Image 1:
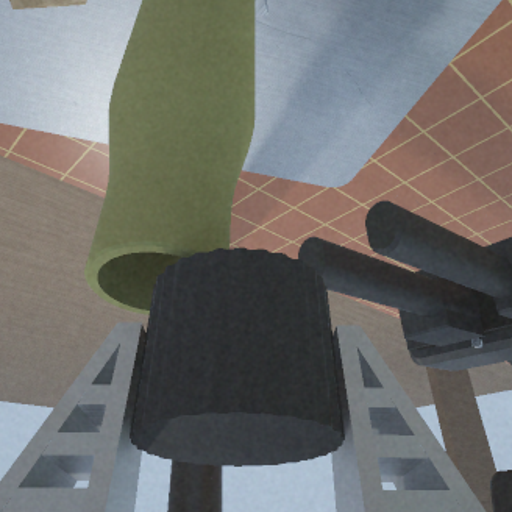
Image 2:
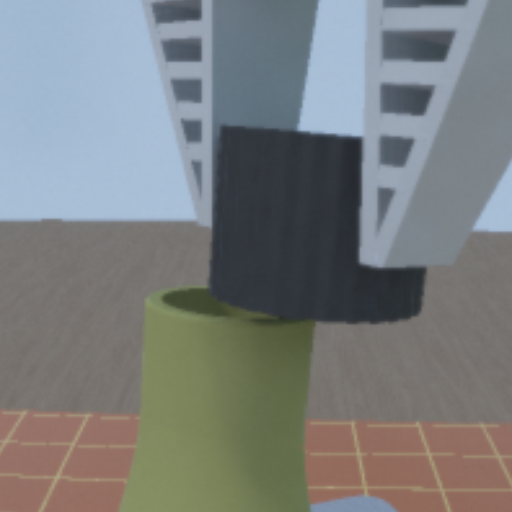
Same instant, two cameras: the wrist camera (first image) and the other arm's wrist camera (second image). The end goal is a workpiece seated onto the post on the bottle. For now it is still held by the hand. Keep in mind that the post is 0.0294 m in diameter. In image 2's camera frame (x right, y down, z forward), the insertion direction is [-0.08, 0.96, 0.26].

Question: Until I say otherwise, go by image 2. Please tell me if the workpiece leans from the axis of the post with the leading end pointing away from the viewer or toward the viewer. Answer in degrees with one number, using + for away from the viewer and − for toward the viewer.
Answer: 0

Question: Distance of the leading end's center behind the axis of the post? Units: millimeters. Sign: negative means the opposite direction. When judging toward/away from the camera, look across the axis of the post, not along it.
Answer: -11
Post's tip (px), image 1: (157, 284)
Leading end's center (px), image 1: (240, 296)
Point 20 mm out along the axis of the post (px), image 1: (141, 384)
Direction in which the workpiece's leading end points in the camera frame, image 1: [0.00, -0.75, 0.66]
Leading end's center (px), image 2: (314, 298)
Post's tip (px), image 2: (231, 301)
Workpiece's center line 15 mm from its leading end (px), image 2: (323, 204)
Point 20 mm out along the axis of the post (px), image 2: (239, 186)
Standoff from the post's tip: 4 mm
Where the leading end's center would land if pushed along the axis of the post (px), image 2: (312, 322)
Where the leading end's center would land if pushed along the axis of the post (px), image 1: (240, 278)
